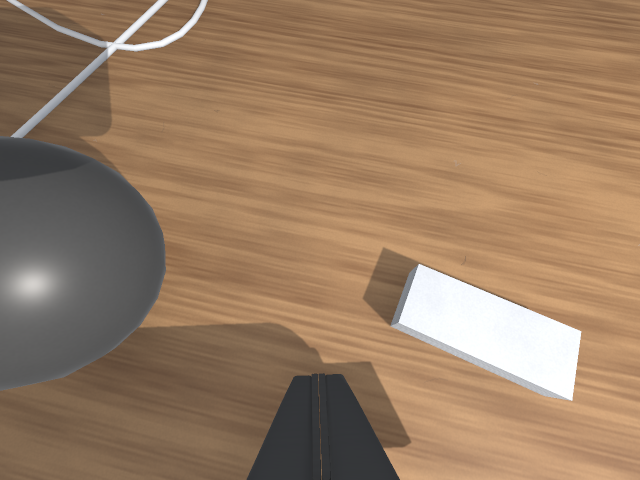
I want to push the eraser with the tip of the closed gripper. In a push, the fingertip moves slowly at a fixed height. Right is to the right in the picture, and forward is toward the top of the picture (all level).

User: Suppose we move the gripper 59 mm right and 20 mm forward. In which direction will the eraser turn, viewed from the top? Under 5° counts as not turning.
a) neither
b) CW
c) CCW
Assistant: b

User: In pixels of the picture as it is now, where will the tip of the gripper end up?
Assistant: (477, 323)

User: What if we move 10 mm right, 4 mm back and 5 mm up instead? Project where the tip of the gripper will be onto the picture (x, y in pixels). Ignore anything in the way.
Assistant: (348, 396)

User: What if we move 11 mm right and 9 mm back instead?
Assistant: (349, 412)

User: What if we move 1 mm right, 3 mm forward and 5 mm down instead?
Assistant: (321, 372)
